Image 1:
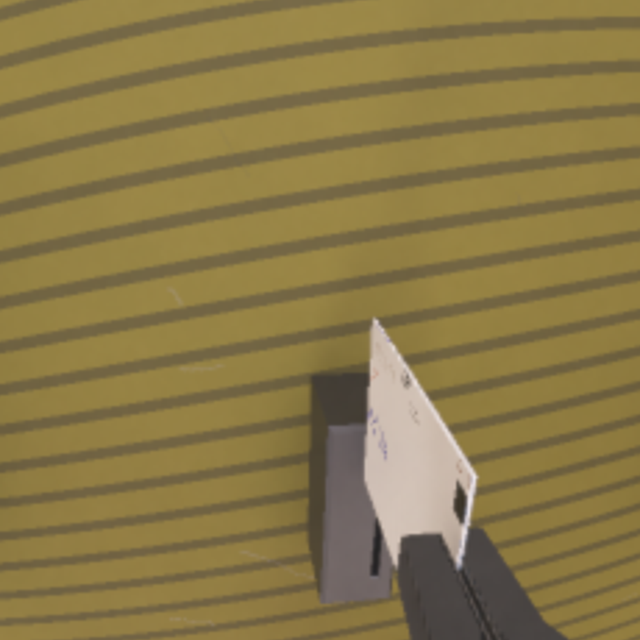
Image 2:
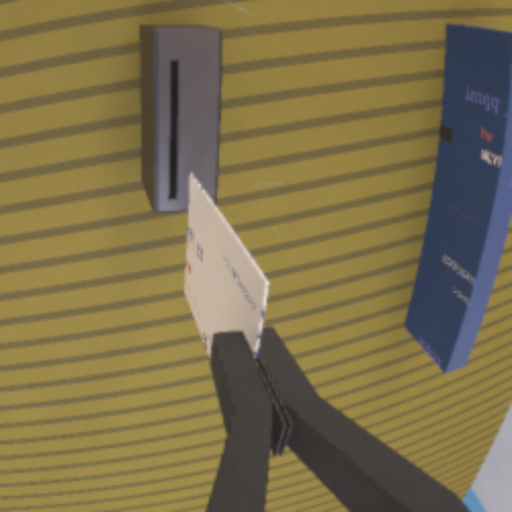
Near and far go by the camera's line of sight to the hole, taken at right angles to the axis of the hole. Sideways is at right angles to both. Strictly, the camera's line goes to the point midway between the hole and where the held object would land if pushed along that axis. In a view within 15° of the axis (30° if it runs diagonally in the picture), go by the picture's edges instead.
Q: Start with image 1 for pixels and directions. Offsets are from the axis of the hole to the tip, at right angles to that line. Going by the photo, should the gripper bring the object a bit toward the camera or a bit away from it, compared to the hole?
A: A bit away from the camera, 42.4 mm.
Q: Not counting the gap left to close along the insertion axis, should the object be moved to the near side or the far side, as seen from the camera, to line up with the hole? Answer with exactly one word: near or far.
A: far
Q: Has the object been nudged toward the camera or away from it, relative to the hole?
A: Toward it
